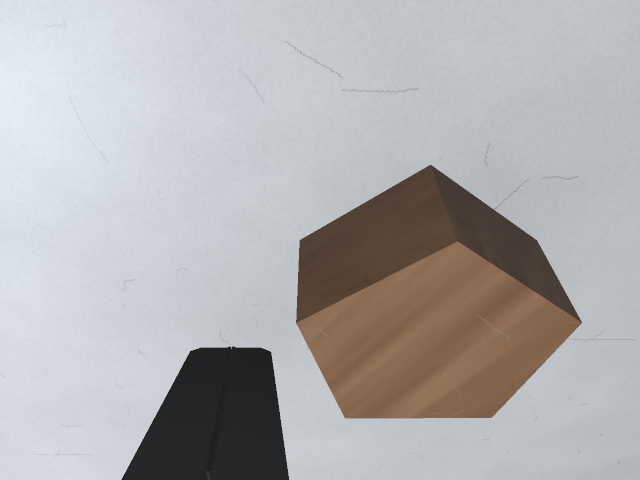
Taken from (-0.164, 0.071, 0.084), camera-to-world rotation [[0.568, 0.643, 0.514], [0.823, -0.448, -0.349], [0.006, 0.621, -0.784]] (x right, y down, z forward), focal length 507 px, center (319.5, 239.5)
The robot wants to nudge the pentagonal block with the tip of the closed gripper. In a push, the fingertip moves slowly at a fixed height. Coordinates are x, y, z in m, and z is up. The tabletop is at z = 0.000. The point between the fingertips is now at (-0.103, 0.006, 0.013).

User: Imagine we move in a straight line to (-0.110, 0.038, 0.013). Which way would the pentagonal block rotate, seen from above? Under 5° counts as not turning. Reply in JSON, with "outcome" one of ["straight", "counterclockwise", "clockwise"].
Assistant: {"outcome": "clockwise"}
